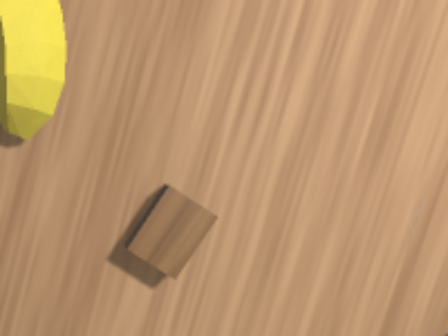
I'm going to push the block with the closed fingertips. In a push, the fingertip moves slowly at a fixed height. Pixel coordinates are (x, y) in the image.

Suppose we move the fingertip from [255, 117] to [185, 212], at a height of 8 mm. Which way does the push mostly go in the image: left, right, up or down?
down

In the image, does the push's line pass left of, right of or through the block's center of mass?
Through it

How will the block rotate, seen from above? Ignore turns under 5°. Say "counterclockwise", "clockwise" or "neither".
neither
